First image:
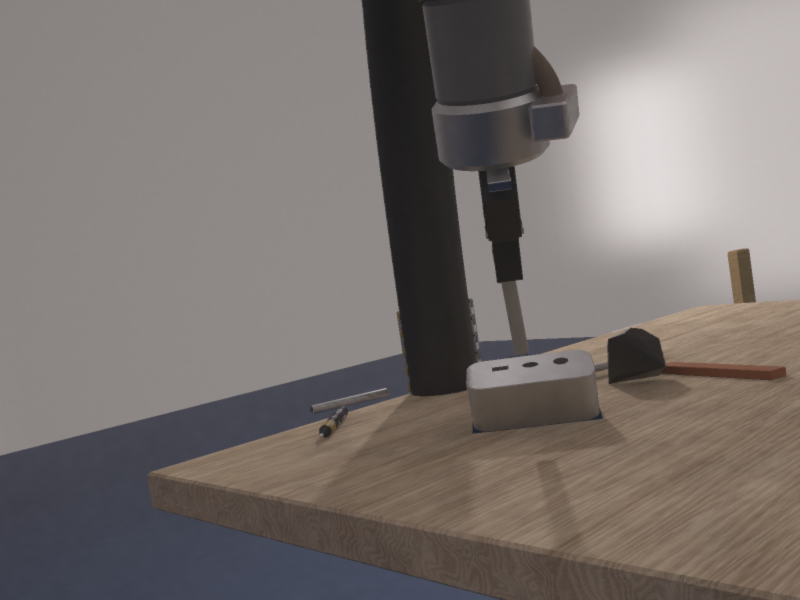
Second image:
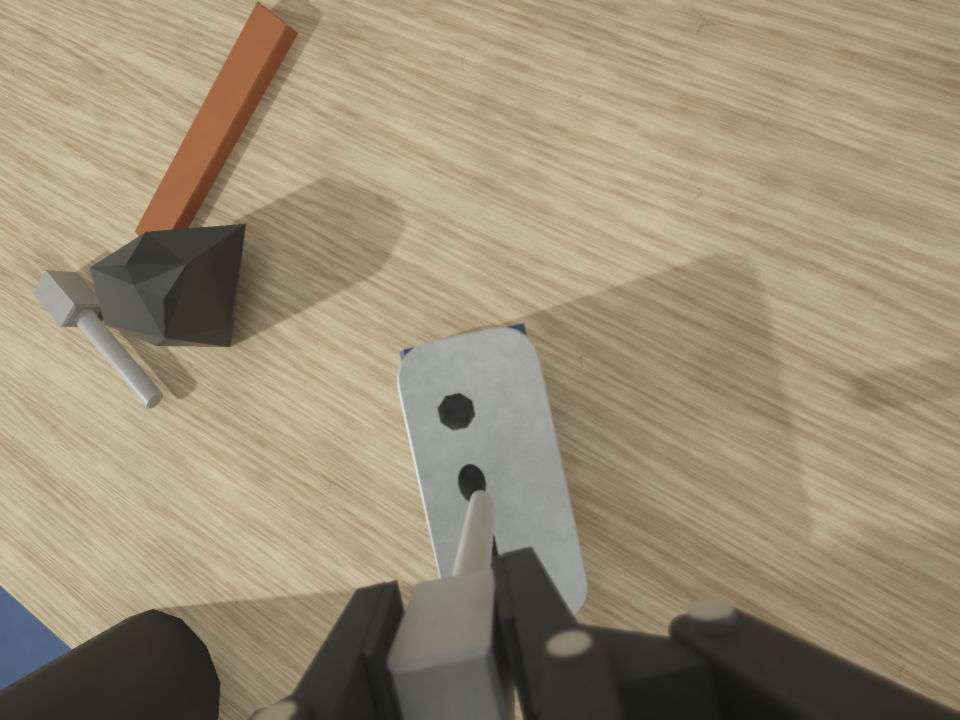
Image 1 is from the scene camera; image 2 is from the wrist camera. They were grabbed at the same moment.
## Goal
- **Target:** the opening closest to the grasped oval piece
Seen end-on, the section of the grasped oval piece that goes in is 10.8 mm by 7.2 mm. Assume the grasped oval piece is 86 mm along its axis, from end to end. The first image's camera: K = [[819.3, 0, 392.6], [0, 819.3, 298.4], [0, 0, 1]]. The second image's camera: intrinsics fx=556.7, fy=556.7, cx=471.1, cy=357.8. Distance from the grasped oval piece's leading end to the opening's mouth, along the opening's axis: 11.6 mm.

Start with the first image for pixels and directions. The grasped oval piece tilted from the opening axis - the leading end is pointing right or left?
Right

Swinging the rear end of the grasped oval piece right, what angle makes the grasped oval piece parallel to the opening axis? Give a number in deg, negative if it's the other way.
2

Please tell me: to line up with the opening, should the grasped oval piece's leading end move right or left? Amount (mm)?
Right, 5 mm

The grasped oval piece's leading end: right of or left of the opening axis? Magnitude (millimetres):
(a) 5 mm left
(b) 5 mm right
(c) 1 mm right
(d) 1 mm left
a

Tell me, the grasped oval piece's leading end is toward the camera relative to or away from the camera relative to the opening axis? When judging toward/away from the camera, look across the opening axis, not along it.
Toward

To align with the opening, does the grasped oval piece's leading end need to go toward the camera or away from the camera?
Away

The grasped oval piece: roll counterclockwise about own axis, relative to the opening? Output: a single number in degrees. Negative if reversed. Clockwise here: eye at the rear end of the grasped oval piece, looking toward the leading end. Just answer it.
1

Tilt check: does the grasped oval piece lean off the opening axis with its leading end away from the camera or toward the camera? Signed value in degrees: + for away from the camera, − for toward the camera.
-4

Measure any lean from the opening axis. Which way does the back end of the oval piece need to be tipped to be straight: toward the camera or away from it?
The back end needs to be tipped toward the camera.

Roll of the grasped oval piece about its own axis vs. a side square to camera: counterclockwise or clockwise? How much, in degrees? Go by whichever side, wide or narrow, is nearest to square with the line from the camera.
Can't tell exactly from this view: probably between 14° clockwise and 19° counterclockwise. I'd look again from closer, or from another side.
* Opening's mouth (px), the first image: [530, 364]
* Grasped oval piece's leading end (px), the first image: [521, 353]
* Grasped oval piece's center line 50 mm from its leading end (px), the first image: [510, 291]
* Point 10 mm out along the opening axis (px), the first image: [528, 353]
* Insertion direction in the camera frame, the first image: [0.19, 0.92, 0.35]
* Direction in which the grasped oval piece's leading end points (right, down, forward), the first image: [0.22, 0.93, 0.29]
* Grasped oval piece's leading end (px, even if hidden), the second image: [482, 507]
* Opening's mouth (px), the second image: [472, 483]
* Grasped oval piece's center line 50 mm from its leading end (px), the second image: [469, 588]
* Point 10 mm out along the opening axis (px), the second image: [471, 491]
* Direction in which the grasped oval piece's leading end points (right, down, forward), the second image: [0.07, -0.06, 1.00]
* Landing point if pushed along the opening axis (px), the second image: [482, 497]
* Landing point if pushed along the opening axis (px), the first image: [523, 366]

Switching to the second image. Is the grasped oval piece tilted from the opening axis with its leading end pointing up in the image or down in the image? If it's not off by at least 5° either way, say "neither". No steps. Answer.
neither

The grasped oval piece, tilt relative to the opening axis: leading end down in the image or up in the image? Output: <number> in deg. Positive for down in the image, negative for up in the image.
-3
